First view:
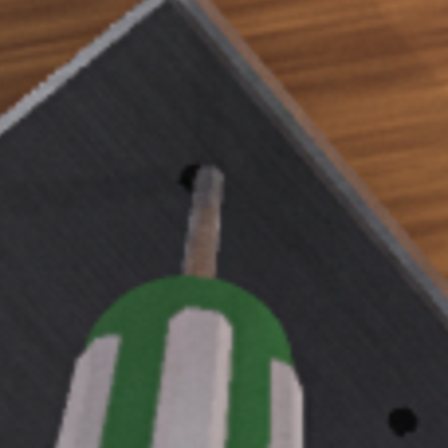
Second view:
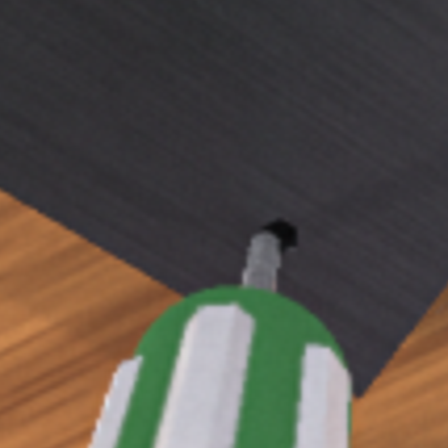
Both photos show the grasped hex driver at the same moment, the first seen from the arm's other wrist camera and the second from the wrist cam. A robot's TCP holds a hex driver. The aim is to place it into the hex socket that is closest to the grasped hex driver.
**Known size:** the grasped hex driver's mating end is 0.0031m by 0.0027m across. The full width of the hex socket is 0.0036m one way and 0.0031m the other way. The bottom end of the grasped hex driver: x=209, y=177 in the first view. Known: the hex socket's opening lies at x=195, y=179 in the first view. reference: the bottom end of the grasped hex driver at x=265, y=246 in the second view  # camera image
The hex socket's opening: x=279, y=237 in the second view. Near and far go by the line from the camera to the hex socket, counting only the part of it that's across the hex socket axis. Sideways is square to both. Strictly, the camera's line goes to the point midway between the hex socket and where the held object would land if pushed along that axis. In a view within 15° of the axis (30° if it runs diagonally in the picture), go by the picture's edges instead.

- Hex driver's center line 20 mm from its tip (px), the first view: x=199, y=267
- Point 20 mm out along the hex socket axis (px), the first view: x=173, y=236
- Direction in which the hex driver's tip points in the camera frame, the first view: [-0.07, -0.24, 0.97]
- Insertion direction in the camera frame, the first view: [-0.02, -0.08, 1.00]
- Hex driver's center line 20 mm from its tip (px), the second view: x=253, y=317
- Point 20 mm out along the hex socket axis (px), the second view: x=290, y=338
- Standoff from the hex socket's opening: 0.4 mm
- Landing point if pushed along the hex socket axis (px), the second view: x=265, y=245
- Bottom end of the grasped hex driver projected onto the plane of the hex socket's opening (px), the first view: x=209, y=176
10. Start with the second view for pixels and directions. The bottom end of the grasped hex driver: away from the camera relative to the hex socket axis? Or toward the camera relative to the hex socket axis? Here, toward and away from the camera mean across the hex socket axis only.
Away
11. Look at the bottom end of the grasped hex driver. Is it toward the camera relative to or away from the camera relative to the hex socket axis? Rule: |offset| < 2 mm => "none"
none
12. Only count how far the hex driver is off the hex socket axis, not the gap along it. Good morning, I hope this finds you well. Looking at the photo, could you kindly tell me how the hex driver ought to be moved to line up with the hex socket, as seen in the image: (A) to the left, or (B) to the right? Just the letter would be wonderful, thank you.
B
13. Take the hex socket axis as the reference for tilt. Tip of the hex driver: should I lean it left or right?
Left.
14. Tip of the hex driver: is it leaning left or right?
Right.
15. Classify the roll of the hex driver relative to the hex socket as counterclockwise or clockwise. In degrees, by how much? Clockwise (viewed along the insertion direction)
Hard to tell from this view: probably between 23° clockwise and 9° counterclockwise. I'd look again from closer, or from another side.
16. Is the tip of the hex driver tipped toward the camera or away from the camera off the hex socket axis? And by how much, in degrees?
9° away
